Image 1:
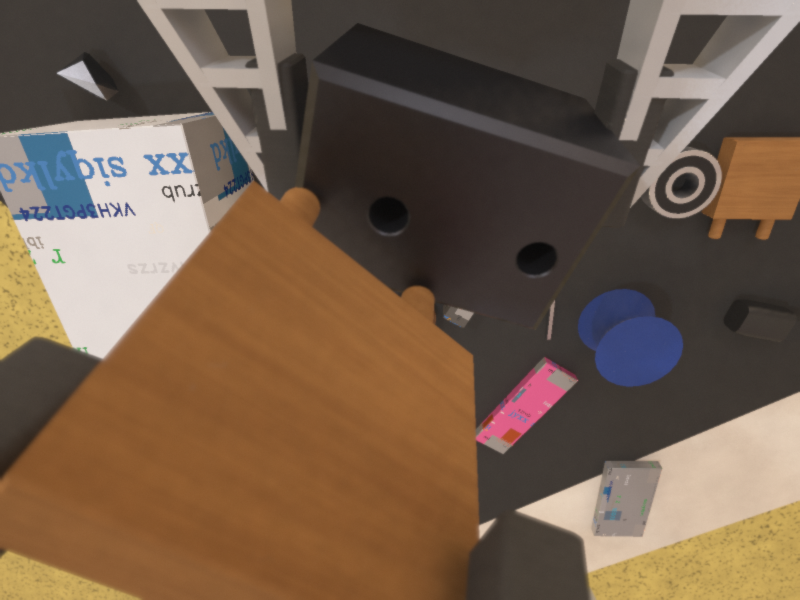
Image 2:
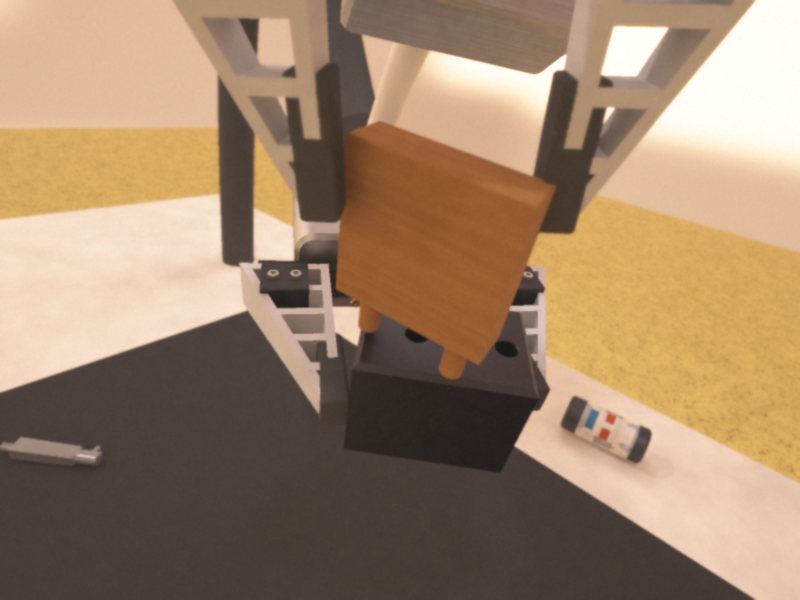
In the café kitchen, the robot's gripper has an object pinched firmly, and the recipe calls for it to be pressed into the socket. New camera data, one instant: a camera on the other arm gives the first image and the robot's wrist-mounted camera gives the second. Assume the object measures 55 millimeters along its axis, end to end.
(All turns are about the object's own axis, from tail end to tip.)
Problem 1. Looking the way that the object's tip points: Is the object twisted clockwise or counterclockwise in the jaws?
clockwise
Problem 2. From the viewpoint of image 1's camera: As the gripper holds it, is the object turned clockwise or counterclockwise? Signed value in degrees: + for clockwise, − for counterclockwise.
28
